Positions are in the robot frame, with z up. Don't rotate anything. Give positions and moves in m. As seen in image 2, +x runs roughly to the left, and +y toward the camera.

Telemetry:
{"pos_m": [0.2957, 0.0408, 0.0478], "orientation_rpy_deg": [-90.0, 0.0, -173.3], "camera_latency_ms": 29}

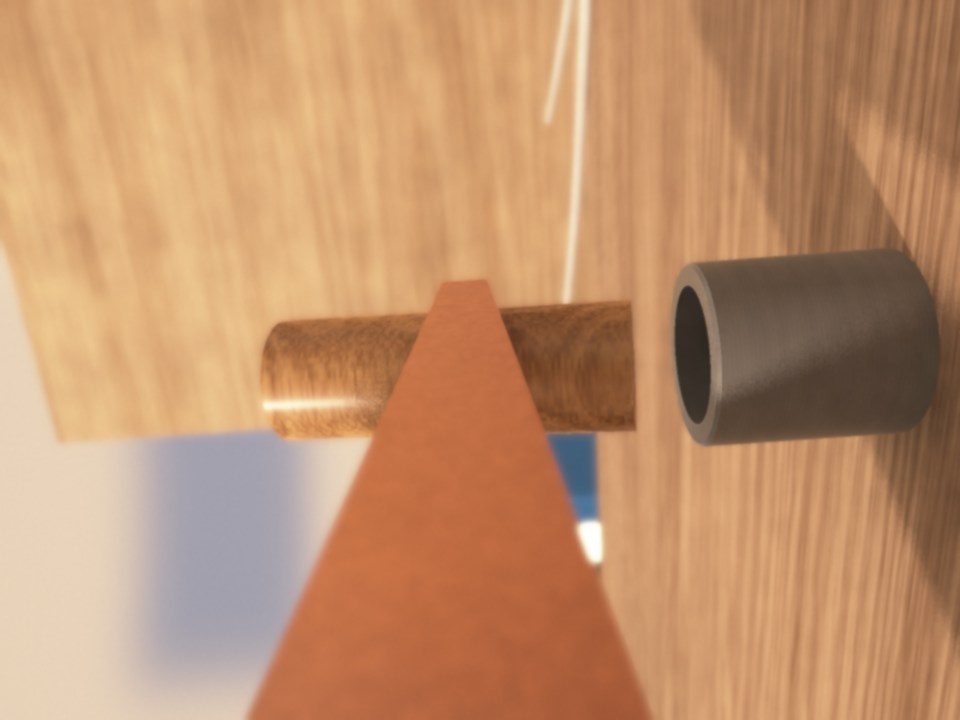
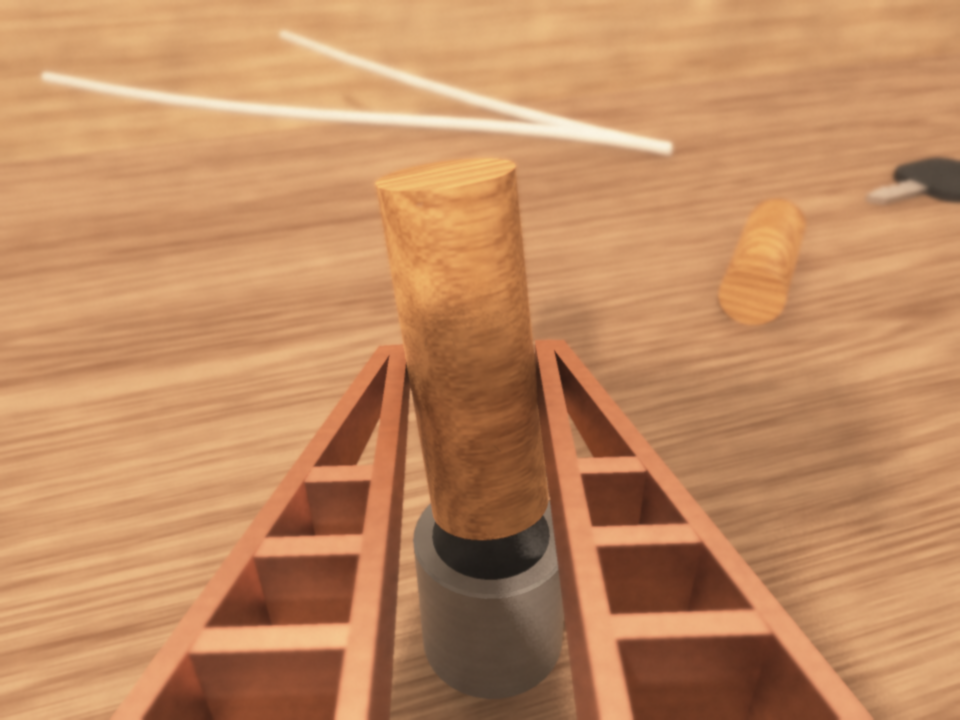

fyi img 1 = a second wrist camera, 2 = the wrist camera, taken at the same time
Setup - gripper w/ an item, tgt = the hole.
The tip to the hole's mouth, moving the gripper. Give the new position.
[0.2958, 0.0396, 0.0409]

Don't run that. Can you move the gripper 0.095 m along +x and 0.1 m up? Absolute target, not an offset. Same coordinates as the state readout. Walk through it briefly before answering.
Now at [0.2957, 0.0408, 0.0478]
Move by [0.0950, 0.0000, 0.1000]
x: 0.2957 + 0.0950 = 0.3907
y: 0.0408 + 0.0000 = 0.0408
z: 0.0478 + 0.1000 = 0.1478
So: [0.3907, 0.0408, 0.1478]
